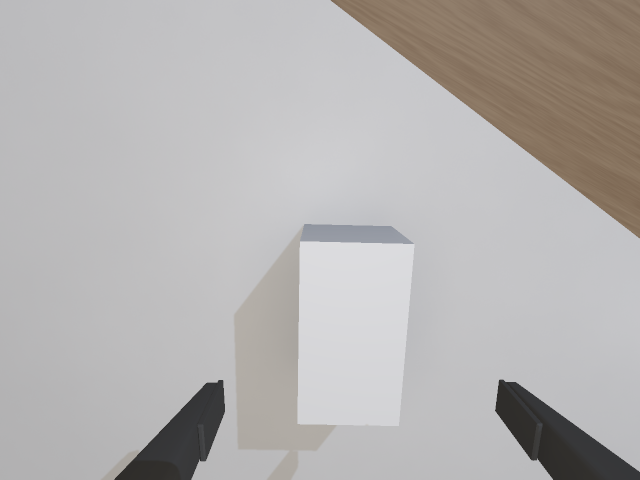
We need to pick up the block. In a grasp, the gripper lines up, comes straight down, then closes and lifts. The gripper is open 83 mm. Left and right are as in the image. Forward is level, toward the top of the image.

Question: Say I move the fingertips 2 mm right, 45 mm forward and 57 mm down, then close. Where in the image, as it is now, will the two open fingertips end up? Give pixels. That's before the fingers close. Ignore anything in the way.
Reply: (258, 220) and (445, 220)

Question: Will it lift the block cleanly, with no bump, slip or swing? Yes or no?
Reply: No

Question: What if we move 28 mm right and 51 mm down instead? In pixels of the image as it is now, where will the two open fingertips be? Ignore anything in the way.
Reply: (317, 320) and (499, 320)

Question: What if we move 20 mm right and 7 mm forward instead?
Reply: (288, 374) and (564, 373)

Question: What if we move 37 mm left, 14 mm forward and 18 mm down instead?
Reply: (130, 325) and (367, 325)

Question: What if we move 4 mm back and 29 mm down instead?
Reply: (245, 354) and (457, 354)

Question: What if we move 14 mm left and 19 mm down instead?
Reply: (199, 360) and (429, 359)

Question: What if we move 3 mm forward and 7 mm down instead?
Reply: (229, 372) and (486, 371)
